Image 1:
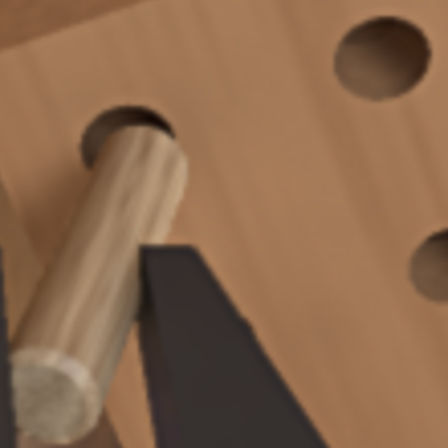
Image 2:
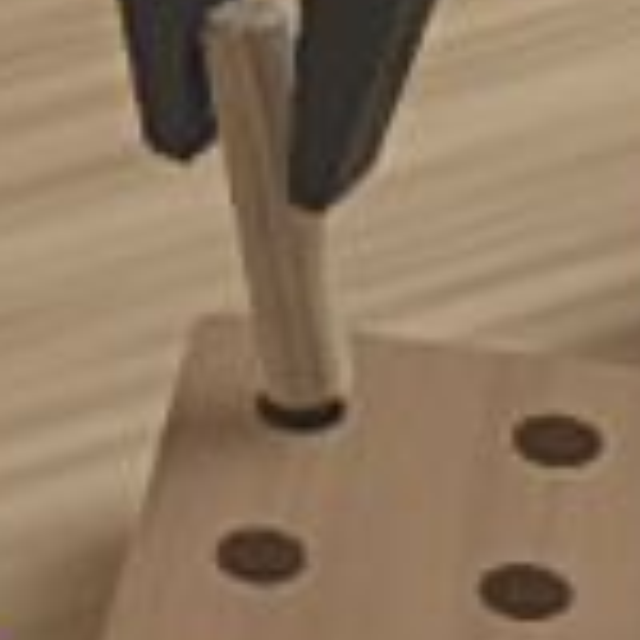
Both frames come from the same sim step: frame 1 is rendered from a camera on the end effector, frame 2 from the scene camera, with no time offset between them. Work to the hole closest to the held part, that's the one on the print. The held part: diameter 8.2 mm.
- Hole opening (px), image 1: [127, 145]
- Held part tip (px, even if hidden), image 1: [144, 162]
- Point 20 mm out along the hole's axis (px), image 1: [153, 277]
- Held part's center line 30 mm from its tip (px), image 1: [70, 339]
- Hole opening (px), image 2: [300, 406]
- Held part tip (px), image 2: [311, 395]
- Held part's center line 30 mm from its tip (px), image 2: [257, 97]
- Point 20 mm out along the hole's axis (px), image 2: [313, 229]
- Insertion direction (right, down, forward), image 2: [-0.02, 0.79, 0.61]
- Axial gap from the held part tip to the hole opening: 2.1 mm
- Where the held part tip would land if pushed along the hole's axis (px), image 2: [310, 413]
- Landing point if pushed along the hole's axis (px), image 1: [142, 150]

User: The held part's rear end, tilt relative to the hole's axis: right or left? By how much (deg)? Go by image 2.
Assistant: Left, 13°

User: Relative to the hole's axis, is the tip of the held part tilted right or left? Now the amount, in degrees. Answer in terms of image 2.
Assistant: Right, 13°

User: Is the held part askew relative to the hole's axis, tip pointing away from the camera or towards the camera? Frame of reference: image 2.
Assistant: Towards

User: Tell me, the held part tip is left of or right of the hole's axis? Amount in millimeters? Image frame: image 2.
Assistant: Right, 1.0 mm

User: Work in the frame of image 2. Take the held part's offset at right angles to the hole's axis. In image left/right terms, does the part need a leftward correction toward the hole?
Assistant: Yes

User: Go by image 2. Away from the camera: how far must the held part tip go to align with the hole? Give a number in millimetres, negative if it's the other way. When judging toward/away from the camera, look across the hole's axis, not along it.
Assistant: 1.0

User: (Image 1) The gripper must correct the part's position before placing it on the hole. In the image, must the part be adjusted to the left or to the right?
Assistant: To the left
